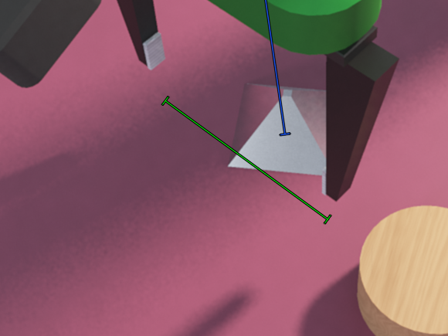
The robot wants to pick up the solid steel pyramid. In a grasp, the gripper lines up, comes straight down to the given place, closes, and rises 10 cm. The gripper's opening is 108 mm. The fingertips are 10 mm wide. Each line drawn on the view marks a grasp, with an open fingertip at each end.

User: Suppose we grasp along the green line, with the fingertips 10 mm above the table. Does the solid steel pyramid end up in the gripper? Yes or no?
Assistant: No
